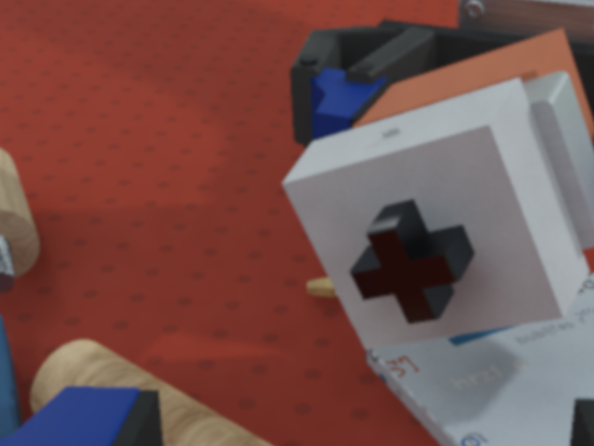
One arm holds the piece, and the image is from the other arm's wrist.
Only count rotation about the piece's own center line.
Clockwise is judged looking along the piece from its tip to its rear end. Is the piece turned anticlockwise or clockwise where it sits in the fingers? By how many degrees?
Anticlockwise, 25°
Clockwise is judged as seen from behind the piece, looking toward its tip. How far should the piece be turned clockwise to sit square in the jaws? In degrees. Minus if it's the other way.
-25
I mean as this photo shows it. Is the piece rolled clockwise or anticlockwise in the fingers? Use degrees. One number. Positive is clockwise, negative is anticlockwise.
-25
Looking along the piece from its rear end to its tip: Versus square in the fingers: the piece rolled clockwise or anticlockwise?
Clockwise
